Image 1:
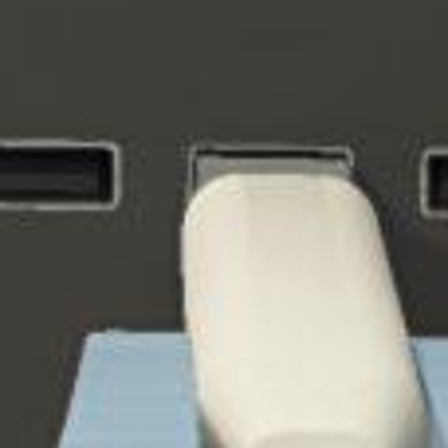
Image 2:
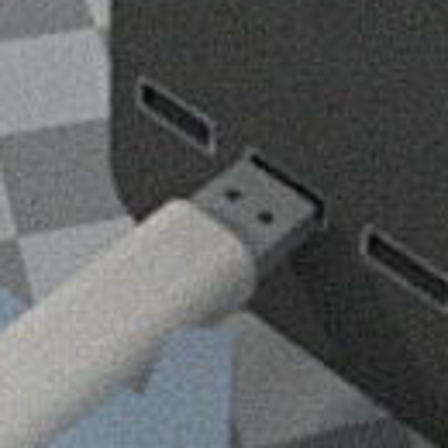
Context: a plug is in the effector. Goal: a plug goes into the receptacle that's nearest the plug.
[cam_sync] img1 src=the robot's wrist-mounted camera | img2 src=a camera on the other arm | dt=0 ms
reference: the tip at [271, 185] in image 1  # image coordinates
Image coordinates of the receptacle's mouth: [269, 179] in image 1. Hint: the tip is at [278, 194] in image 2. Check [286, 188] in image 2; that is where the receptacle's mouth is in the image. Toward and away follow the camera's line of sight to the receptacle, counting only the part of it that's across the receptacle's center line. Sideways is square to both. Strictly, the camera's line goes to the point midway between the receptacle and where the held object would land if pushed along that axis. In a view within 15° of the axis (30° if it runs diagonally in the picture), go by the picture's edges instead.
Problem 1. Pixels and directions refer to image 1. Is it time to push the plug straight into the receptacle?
Yes. It's lined up and straight, so push it straight in.
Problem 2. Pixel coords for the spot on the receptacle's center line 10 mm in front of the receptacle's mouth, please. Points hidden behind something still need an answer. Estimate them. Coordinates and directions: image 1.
[277, 222]
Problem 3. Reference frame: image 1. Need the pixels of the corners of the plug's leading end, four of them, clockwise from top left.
[195, 156], [347, 159], [346, 214], [194, 210]
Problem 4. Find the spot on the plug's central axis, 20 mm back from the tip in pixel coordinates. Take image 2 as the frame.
[165, 285]
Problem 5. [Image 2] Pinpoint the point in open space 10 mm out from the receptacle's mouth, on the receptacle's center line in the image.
[232, 231]
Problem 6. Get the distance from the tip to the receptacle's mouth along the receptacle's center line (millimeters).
1.4
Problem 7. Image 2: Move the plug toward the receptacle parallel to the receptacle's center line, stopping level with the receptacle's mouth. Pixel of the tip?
[286, 188]
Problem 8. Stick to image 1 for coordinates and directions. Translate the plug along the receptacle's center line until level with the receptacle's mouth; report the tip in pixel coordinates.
[269, 179]
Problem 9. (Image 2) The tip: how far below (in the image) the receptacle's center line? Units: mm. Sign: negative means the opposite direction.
0.0
